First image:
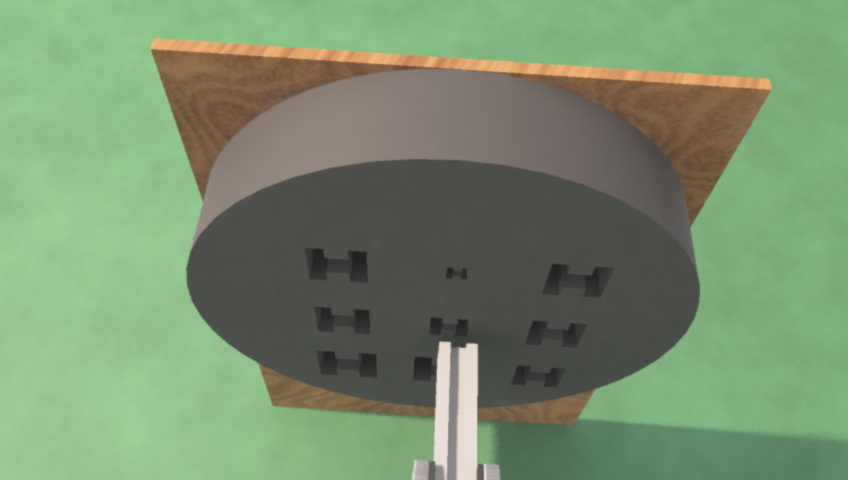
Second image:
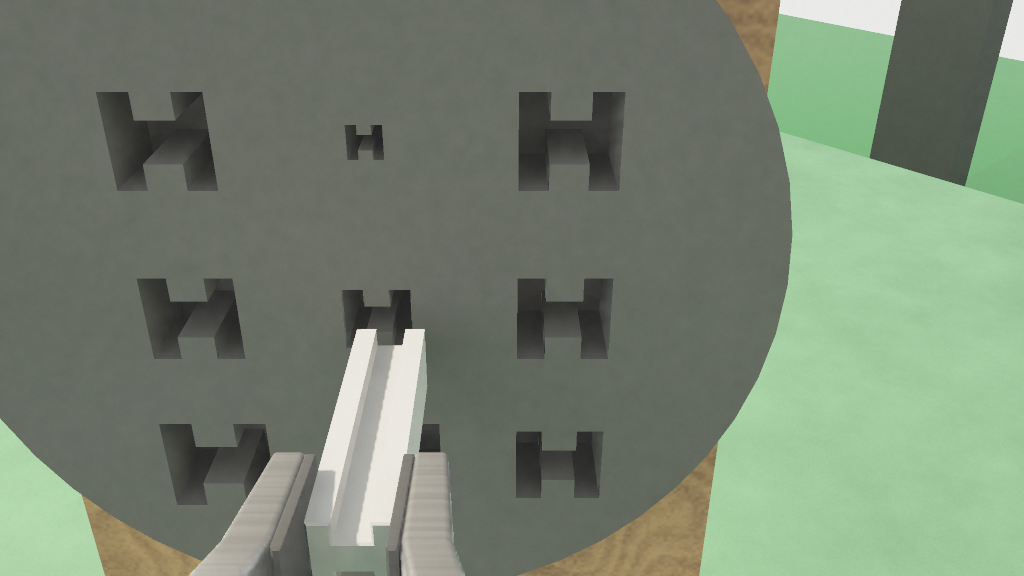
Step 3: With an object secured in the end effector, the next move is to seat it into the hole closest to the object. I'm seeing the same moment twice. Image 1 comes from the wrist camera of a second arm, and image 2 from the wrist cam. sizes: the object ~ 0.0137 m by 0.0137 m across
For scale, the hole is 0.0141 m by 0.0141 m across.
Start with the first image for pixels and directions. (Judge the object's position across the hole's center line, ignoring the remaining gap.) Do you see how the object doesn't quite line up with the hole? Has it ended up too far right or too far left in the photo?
It's ended up too far right.
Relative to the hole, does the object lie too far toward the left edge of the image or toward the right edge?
It lies too far toward the right edge.
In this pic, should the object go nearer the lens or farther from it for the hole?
Nearer
